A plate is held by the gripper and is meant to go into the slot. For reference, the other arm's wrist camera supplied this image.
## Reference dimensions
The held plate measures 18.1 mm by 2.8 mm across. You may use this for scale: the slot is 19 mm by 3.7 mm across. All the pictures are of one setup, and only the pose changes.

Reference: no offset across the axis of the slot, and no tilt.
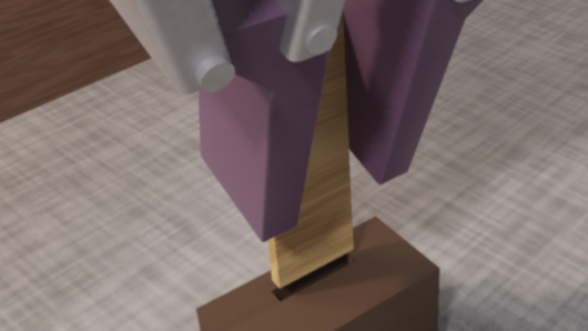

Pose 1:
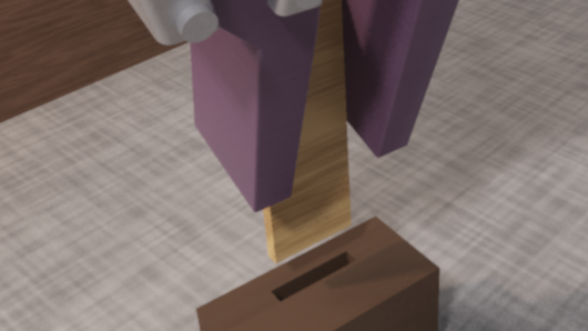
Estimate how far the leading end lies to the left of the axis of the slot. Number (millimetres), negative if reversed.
0.2
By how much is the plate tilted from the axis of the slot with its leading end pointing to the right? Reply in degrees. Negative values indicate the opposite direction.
0
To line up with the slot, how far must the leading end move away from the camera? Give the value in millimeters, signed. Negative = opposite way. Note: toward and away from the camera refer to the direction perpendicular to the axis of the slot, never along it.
0.2
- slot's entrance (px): (314, 275)
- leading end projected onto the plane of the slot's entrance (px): (313, 276)
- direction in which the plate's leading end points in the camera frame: [0.00, 0.85, 0.53]

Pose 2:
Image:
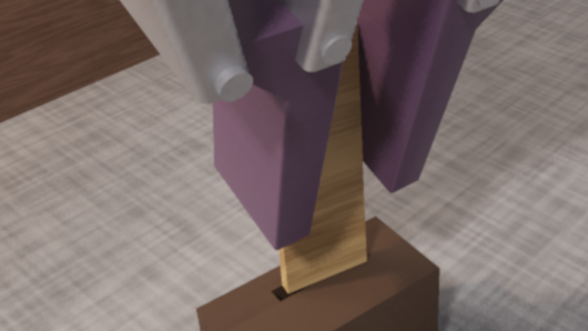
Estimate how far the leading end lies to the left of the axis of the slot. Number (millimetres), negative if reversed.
-2.2
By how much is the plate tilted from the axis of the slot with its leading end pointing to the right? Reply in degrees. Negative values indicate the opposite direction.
0
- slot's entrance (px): (314, 275)
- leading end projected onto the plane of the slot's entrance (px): (325, 274)
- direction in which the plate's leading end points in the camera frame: [0.00, 0.86, 0.51]

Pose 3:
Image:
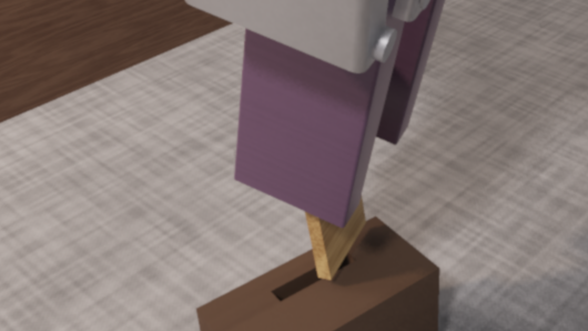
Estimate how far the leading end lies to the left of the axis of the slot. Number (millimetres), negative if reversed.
-6.3
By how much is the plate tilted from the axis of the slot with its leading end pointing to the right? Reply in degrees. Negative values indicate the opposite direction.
6
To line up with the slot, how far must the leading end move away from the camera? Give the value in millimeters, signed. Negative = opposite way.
-4.2
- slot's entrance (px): (314, 275)
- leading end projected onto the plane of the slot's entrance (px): (343, 259)
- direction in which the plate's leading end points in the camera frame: [0.09, 0.84, 0.54]

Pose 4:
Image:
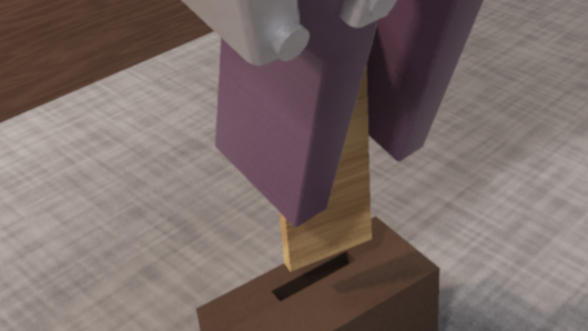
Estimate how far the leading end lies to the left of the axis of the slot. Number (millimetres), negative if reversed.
-3.2
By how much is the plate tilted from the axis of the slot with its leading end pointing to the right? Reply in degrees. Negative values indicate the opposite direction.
0
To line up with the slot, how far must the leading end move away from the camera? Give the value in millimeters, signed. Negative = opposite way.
2.3
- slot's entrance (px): (314, 275)
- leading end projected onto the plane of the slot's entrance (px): (330, 281)
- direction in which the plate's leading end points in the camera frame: [0.00, 0.85, 0.52]

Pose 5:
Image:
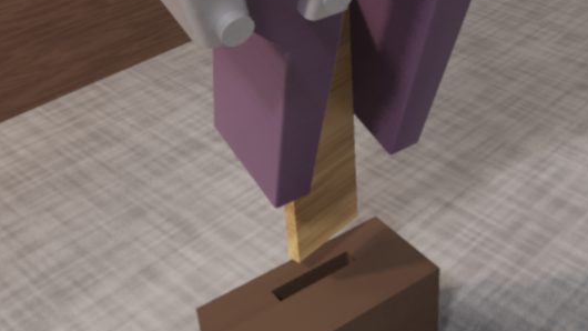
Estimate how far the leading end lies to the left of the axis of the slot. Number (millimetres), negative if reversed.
-2.6
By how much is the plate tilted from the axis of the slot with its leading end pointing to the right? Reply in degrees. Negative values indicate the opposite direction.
0
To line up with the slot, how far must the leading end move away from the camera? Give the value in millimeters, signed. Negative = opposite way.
-4.1
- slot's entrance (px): (314, 275)
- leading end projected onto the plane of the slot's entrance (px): (326, 260)
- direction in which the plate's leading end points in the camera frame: [0.00, 0.85, 0.52]

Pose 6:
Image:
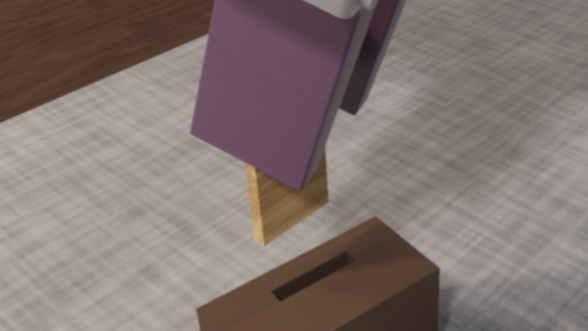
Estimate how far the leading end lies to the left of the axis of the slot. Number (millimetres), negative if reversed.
3.5
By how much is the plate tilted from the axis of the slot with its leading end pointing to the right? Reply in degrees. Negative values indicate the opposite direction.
0
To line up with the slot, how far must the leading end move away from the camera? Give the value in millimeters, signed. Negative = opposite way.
-5.1
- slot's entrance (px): (314, 275)
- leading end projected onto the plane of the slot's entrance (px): (296, 260)
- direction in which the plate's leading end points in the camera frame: [0.00, 0.85, 0.52]
